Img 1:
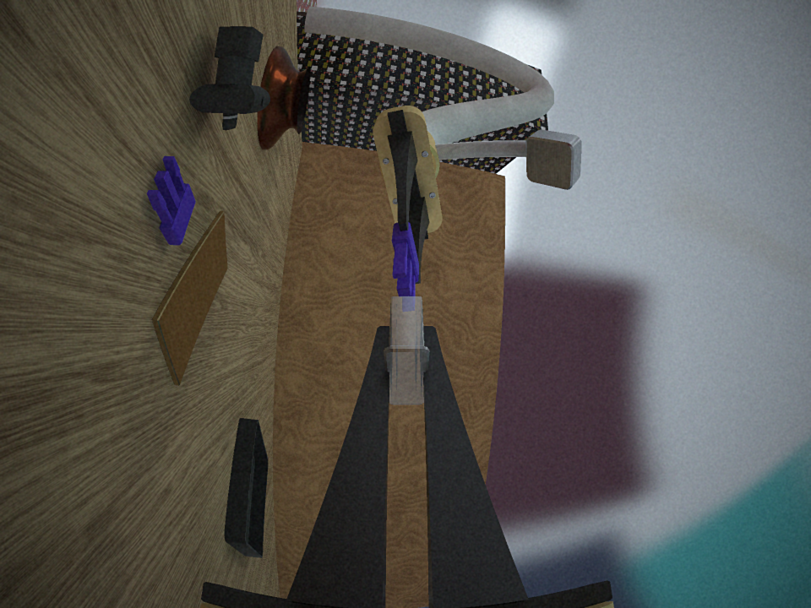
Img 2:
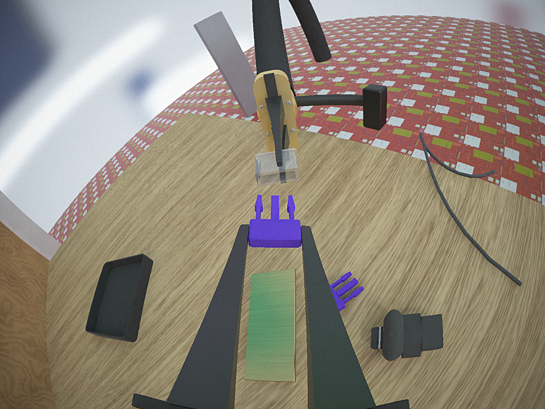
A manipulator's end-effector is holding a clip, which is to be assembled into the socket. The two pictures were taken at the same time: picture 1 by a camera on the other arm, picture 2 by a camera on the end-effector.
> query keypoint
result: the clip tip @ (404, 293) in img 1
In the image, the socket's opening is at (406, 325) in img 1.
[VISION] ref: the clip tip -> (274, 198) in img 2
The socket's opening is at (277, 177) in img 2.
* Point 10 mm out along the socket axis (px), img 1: (406, 307)
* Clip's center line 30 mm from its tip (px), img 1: (406, 254)
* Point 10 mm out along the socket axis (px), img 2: (277, 185)
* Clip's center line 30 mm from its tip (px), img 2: (275, 231)
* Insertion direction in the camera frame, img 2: [0.00, -0.65, 0.76]
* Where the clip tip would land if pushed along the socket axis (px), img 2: (274, 178)
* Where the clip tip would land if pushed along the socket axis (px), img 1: (404, 329)
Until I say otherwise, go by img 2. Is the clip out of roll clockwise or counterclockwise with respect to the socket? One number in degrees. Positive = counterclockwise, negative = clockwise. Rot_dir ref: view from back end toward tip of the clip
-11
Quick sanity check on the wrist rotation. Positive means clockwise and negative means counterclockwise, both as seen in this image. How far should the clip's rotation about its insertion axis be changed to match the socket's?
-11°
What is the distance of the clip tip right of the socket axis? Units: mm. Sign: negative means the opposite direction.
-2.1
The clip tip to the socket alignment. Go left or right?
Right
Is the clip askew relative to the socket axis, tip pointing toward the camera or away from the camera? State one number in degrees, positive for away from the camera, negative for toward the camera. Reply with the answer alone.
2
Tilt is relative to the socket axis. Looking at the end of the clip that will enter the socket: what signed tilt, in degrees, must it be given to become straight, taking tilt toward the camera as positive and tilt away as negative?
2°
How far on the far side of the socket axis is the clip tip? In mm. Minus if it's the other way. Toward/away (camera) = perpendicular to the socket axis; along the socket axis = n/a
1.2
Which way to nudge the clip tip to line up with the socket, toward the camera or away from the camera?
Toward
